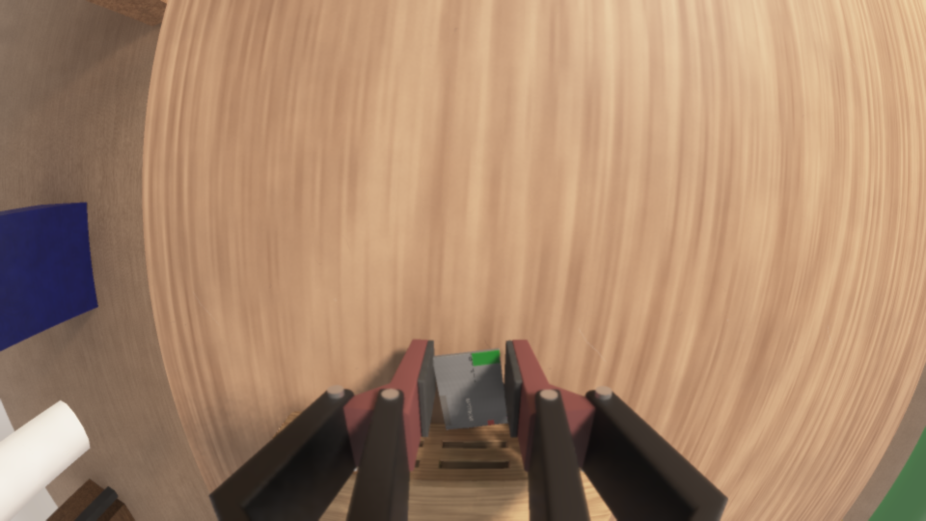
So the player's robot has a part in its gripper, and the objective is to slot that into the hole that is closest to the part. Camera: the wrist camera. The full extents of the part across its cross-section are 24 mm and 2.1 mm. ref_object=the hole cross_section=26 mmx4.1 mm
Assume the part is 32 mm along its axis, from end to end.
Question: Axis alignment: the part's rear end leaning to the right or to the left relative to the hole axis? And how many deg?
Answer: left, 7.9°
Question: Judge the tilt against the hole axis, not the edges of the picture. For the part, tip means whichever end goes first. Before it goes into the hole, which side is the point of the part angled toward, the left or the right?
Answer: It's angled toward the right.
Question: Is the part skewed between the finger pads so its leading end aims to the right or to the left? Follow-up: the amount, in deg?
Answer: right, 7.8°
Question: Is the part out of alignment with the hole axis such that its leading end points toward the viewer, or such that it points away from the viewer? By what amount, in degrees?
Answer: toward, 2.1°
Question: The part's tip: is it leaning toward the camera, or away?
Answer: toward
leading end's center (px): (476, 425)
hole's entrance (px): (474, 444)
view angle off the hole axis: 49.3°
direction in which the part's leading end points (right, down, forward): [0.14, 0.98, 0.16]
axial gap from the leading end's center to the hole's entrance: 0.0107 m
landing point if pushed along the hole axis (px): (476, 445)
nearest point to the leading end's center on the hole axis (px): (475, 424)
